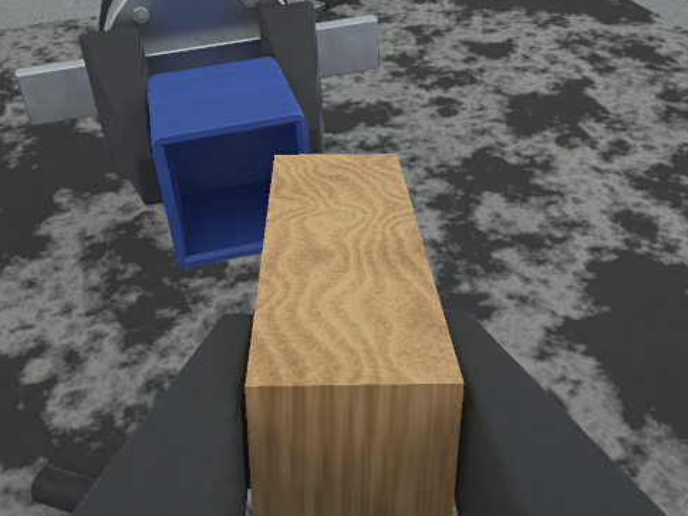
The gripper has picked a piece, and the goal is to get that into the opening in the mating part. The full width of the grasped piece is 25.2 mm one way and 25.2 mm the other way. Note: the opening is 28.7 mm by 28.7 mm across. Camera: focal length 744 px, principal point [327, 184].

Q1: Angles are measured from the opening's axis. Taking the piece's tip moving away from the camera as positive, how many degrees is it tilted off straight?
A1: 9°
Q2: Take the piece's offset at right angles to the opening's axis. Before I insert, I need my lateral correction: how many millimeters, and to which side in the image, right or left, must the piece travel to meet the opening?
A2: 18.3 mm, left
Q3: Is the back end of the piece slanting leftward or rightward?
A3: It slants leftward.
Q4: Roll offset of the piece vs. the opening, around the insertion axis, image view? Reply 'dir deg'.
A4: cw 5
